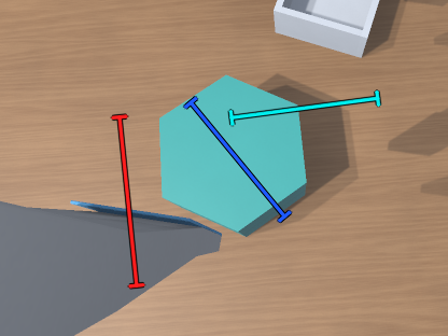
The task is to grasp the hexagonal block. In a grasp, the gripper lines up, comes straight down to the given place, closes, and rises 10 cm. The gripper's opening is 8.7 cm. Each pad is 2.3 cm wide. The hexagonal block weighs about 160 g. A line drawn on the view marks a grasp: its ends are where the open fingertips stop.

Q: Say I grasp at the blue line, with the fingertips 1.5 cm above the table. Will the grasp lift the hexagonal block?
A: Yes.
